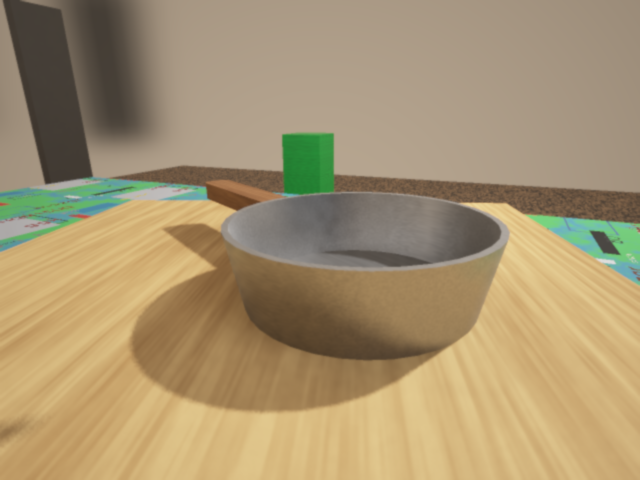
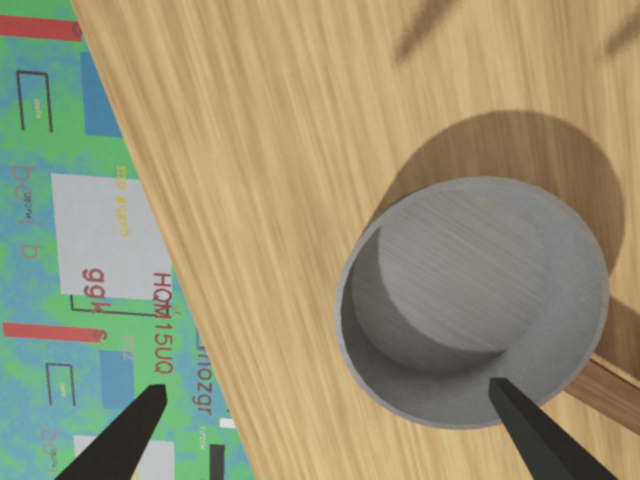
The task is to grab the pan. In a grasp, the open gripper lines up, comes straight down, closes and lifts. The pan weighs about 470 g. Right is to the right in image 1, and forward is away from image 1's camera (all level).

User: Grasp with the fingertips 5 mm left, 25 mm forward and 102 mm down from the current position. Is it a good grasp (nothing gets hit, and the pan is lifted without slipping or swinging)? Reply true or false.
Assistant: false
